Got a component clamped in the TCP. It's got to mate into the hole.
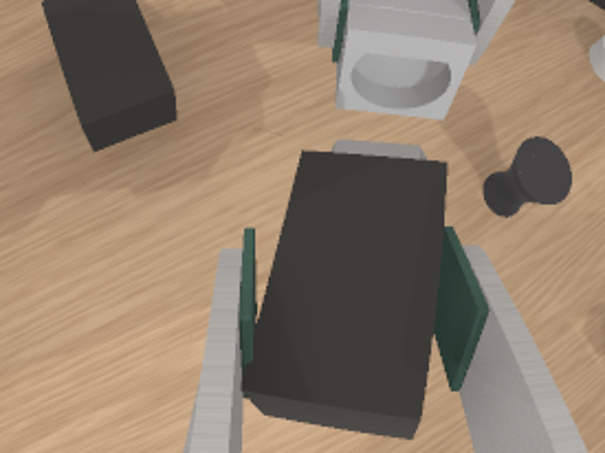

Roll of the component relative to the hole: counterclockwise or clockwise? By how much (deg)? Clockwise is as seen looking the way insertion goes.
counterclockwise, 12°

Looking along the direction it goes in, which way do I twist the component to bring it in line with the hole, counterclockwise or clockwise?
Twist it 12° clockwise.

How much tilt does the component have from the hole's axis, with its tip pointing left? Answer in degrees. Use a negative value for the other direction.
-6

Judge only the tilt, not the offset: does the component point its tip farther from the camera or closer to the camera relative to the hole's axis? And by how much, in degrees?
farther, 6°

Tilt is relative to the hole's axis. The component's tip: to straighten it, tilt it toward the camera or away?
Toward, by 6°.

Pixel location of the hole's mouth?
[401, 78]

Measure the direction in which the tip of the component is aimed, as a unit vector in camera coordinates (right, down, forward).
[0.24, -0.83, 0.50]

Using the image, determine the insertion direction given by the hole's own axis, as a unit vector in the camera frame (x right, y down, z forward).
[0.11, -0.89, 0.44]

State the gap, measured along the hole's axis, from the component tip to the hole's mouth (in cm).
2.67 cm
